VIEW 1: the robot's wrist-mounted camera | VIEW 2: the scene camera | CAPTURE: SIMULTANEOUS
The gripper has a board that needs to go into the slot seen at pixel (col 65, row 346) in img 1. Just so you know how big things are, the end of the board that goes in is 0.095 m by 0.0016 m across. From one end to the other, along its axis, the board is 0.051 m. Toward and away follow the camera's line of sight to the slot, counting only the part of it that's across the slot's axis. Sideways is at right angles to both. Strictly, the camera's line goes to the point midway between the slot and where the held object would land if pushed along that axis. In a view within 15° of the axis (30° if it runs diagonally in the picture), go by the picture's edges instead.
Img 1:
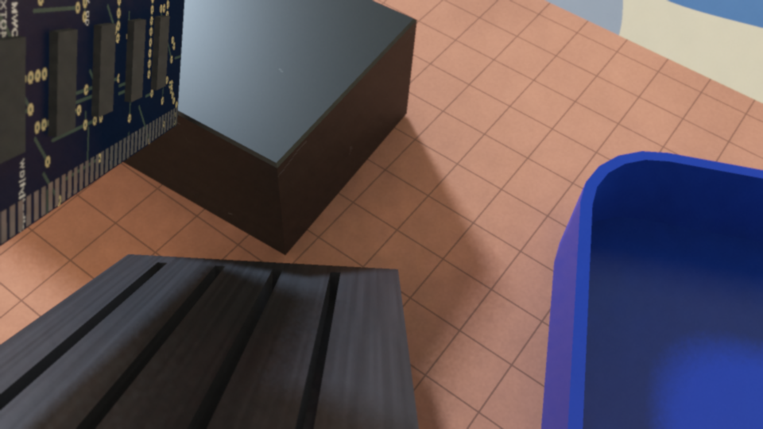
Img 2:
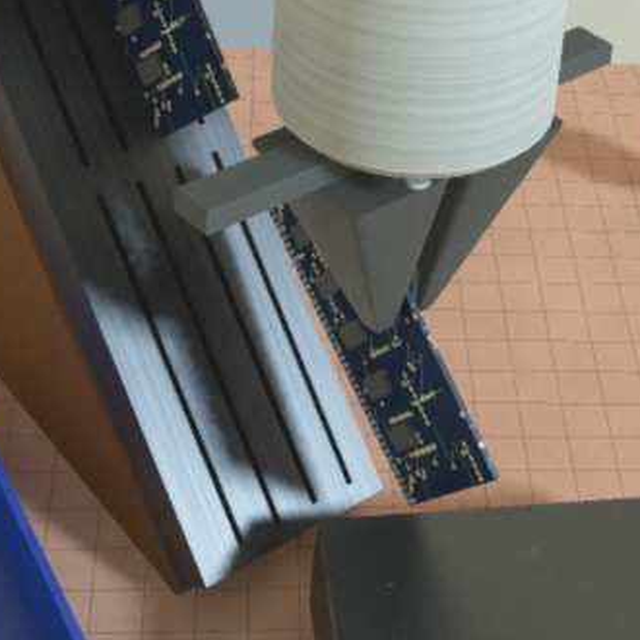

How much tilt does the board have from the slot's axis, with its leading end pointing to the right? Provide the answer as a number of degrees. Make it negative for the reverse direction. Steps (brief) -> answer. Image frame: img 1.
Leading end at (84, 184)
20 mm back along its center line: (88, 41)
If it were straight, that would be at (83, 39)
The difference has a component of 4.9 px to the right
At about 7.99 px/mm, that's 4.9 / 7.99 = 0.6 mm
Its rear end leans asin(0.6 / 20) = 2° that way, so its leading end points to the left
Final answer: -2
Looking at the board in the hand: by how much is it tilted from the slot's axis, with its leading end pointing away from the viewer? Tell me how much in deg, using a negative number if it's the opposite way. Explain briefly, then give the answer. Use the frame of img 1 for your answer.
If it were straight, the board would be seen about 81° from end-on
It's seen about 73° from end-on
Its rear end leans 81 - 73 = 8° toward the viewer, so its leading end points away from the viewer
Final answer: 8
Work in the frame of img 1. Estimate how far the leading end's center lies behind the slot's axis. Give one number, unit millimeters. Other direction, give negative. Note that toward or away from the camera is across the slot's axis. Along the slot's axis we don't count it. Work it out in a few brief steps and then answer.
Img 1: leading end at (84, 184), slot at (65, 346)
Img 2: leading end at (330, 335), slot at (281, 317)
Let g be the gap along the axis, d the offset away from img 1's camera, and s the offset to the right in img 1
s ≈ 2.7 mm
In img 1 it looks 22.3 mm out along the axis: 0.94 g + 0.34 d = 22.3
In img 2 it looks 7.7 mm across the axis (down is positive): 0.87 d + 0.49 s = 7.7
Solving: g = 21.1 mm, d = 7.3 mm
Final answer: 7.3
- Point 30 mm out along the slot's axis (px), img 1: (62, 124)
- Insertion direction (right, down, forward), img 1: [-0.06, 0.98, 0.17]
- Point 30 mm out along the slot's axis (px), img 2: (334, 302)
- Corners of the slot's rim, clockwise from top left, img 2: (213, 159), (219, 157), (350, 475), (344, 478)
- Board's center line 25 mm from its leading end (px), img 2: (366, 315)
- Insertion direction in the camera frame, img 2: [-0.56, 0.24, 0.79]
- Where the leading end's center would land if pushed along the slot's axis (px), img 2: (293, 344)
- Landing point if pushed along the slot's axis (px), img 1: (85, 327)
